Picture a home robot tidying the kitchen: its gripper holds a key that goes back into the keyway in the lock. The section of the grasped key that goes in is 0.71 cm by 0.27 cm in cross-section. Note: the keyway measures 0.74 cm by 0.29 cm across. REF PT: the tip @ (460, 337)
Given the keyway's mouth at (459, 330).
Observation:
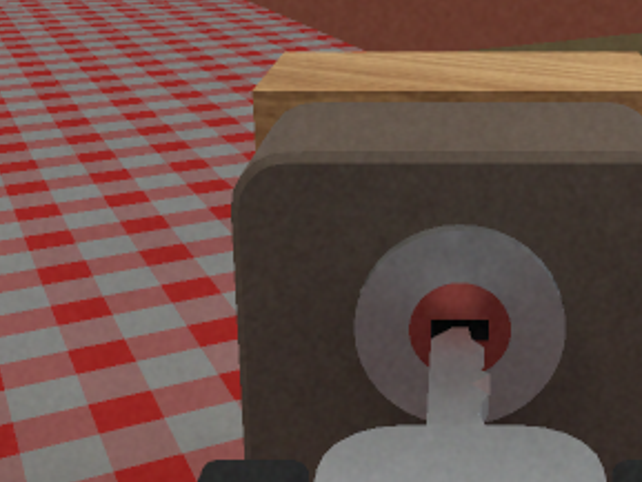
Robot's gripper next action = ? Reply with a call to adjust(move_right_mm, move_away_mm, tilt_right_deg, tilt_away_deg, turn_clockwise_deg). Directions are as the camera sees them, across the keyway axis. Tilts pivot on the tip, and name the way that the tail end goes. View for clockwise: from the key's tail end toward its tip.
adjust(0.0, 0.0, 0, -1, 0)

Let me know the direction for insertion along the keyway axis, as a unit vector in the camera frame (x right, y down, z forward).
[0.00, -0.24, 0.97]

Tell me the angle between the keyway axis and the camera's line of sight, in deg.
26

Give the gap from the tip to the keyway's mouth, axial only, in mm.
2

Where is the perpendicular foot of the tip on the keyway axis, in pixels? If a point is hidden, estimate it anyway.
(459, 337)

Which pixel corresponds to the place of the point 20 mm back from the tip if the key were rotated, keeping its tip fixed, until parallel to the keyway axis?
(460, 421)

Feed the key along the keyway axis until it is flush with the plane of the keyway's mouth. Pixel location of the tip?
(460, 330)
